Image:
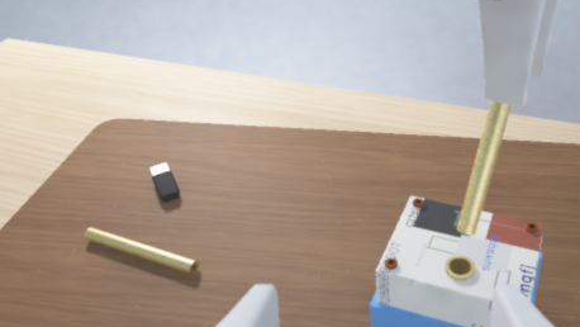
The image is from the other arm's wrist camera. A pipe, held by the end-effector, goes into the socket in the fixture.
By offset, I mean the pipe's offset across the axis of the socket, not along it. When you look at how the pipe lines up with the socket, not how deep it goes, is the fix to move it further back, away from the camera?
No

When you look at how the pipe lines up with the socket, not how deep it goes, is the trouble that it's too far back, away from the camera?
Yes

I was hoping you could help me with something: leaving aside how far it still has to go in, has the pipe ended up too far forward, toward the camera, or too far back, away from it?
back

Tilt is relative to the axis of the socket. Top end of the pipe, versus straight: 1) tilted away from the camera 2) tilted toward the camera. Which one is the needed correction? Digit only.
2

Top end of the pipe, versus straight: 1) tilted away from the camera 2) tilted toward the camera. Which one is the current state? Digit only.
1

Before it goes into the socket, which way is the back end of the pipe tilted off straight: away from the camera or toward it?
The back end is tilted 27° away from the camera.

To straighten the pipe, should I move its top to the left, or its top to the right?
Top to the left

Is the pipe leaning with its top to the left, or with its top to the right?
Top to the right

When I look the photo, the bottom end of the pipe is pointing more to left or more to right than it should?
left

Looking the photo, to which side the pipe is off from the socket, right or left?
Right

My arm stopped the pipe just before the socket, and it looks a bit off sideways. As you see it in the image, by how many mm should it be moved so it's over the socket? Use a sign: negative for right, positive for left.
+0.8 mm
